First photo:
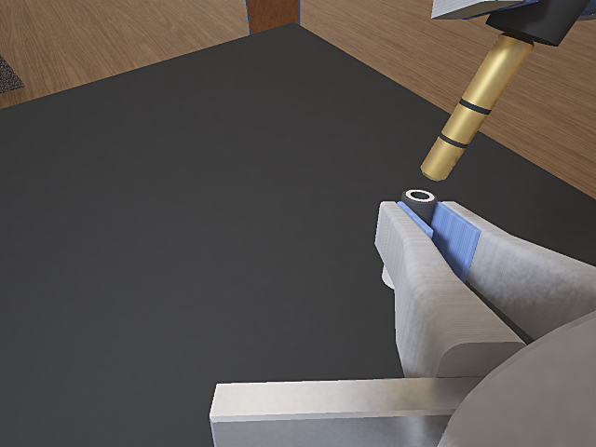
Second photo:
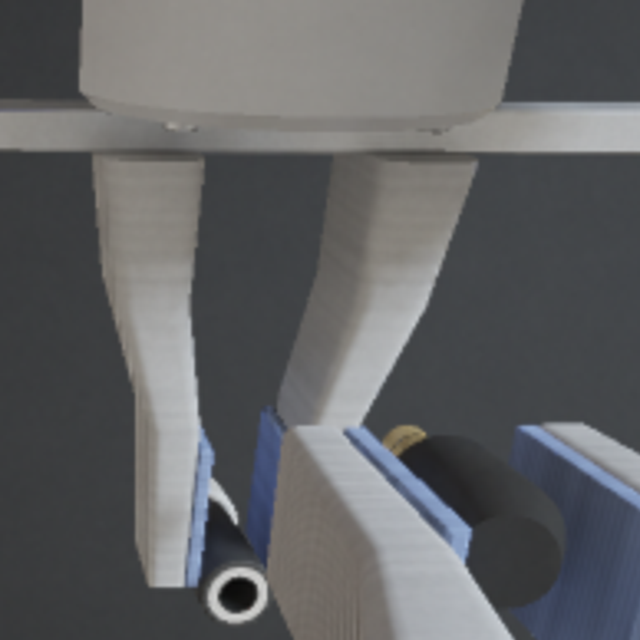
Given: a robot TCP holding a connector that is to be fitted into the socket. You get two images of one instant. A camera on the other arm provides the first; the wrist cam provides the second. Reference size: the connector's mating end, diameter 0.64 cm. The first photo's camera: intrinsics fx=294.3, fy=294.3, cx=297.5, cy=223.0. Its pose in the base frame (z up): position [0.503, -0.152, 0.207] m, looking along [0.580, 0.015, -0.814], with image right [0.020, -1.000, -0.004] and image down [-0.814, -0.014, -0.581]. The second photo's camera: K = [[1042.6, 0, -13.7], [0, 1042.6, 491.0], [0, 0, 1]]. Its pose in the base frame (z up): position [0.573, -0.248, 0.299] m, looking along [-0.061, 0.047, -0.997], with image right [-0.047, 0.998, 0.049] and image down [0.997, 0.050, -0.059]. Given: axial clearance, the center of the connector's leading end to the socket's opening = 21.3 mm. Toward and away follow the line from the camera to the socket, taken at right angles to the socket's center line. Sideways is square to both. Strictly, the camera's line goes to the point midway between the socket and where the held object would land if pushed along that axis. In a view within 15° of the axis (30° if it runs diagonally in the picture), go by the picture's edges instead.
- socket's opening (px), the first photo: (419, 195)
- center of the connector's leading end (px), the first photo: (430, 175)
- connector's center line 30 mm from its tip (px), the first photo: (520, 34)
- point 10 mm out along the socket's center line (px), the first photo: (425, 170)
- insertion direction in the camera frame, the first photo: [0.00, 0.86, 0.52]
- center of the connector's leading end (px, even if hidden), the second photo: (404, 447)
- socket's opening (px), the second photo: (238, 595)
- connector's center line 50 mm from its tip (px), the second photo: (482, 533)
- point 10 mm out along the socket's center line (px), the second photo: (253, 622)
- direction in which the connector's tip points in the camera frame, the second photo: [0.23, -0.20, 0.95]
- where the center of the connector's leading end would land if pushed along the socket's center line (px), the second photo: (350, 406)
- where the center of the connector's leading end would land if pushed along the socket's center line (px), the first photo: (412, 247)

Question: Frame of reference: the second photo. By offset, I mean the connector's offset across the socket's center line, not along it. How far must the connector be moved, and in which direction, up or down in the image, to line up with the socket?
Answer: 33 mm down

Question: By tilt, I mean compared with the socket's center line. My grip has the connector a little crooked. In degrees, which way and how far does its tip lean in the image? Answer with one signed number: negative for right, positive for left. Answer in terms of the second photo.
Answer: -15°

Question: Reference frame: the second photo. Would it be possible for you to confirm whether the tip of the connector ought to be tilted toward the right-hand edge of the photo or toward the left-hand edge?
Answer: It ought to be tilted toward the left-hand edge.

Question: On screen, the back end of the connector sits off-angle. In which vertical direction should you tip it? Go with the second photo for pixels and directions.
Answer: Down

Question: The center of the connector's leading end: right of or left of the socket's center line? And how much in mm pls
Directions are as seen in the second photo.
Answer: right, 15 mm
